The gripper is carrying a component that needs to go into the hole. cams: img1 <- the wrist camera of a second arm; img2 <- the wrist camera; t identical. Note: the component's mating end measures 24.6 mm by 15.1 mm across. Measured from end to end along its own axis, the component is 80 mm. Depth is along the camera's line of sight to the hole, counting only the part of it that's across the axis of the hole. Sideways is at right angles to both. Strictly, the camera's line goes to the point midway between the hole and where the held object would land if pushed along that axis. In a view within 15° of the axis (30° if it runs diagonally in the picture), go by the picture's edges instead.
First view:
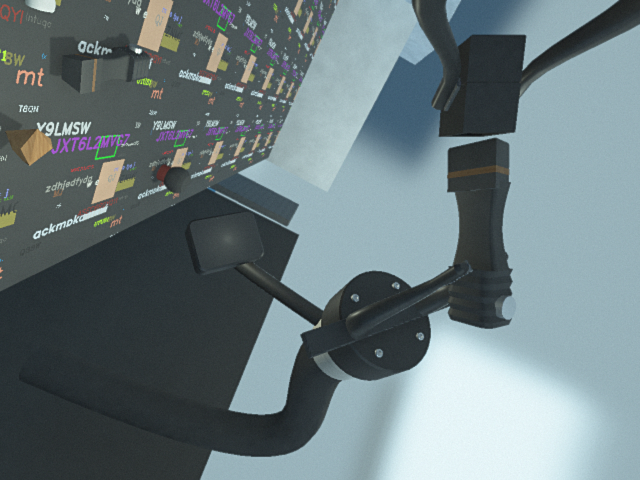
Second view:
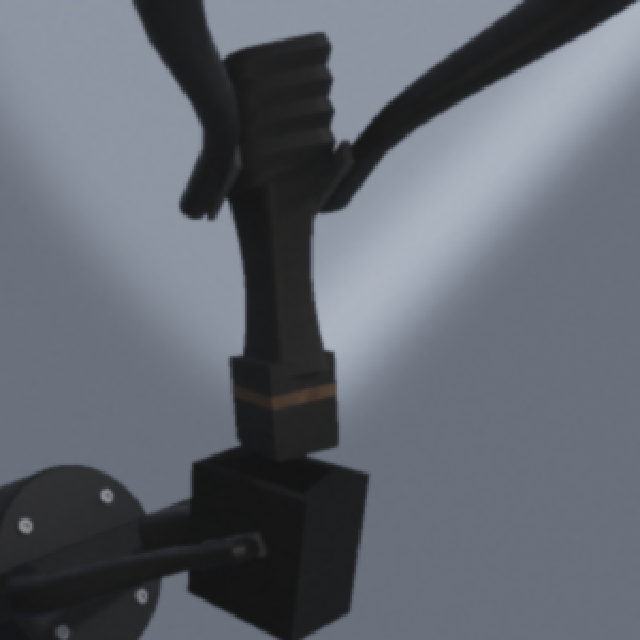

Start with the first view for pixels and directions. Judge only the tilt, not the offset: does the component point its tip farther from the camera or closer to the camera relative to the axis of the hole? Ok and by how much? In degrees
9.5° farther

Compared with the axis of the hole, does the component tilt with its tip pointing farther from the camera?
yes

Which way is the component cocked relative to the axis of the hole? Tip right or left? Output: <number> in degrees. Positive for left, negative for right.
+4.2

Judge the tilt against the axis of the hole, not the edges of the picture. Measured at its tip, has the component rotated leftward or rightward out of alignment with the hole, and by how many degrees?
Leftward, 4.2°

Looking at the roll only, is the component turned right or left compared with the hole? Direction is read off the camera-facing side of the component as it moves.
right

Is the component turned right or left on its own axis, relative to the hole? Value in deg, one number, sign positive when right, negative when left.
+30.5
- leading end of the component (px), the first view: x=481, y=144
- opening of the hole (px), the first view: x=473, y=135
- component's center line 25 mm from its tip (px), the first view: x=480, y=200
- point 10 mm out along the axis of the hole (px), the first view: x=471, y=157
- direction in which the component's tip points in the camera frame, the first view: [0.00, -1.00, -0.04]
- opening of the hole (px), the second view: x=276, y=468
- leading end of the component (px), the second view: x=288, y=446
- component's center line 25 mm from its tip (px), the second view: x=280, y=335
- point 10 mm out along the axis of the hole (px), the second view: x=280, y=426
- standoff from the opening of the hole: 4.2 mm
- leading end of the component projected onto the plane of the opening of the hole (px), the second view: x=286, y=463
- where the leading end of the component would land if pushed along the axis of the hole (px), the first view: x=482, y=135

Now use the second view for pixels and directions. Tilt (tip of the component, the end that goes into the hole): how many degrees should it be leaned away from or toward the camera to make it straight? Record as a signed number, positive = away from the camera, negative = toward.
6.3°

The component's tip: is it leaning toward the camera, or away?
toward
